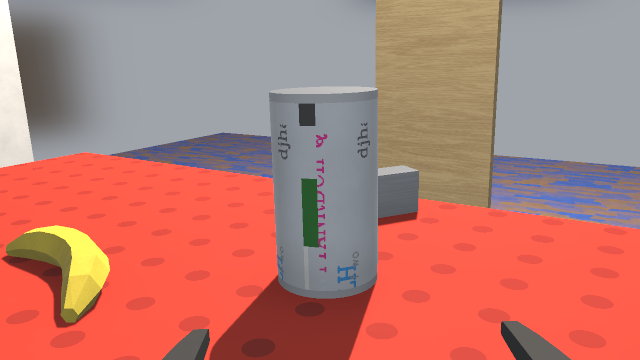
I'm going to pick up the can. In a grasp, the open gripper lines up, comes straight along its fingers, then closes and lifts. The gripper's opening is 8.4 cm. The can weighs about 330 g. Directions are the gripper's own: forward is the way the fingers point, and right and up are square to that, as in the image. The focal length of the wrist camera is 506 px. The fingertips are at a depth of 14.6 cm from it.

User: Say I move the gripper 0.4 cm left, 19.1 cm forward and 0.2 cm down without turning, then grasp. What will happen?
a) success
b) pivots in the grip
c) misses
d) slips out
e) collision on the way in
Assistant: a
